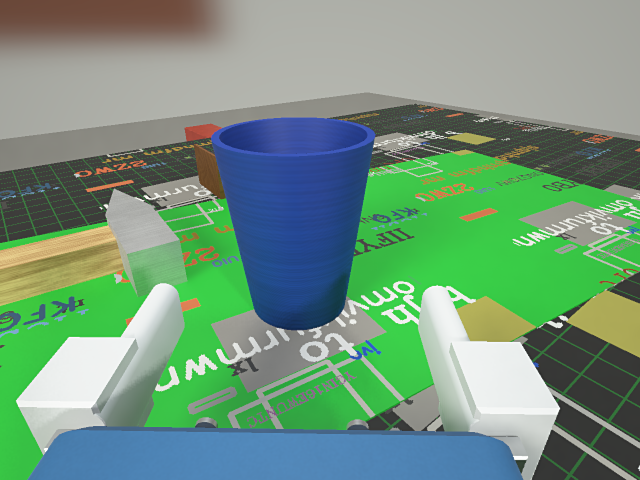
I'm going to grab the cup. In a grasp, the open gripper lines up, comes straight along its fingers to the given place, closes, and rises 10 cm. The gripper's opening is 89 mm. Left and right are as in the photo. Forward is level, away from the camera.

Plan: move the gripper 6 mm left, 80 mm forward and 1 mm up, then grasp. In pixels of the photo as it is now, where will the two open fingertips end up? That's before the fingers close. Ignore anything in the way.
(215, 218) and (377, 218)

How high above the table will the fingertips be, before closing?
46 mm

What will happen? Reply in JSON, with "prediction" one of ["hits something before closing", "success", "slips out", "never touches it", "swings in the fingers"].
{"prediction": "success"}

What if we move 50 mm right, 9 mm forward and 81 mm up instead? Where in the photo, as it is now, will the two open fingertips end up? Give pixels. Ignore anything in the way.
(311, 73) and (610, 73)

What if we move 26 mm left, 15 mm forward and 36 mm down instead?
(146, 353) and (344, 355)

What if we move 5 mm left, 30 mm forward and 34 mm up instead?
(177, 195) and (400, 196)

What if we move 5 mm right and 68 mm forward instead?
(231, 228) and (401, 229)

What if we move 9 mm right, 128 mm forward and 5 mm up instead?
(254, 180) and (391, 181)

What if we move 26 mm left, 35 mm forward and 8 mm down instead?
(152, 276) and (345, 277)

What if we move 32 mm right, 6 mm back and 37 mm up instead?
(257, 225) and (538, 227)

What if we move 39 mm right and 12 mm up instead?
(284, 281) and (533, 283)
